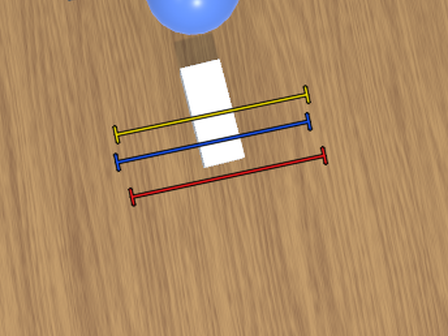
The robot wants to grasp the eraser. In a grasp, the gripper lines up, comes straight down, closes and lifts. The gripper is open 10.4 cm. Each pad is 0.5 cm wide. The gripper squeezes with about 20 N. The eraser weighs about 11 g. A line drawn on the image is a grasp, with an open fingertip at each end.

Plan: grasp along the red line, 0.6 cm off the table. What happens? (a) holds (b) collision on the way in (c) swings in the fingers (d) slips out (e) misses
e
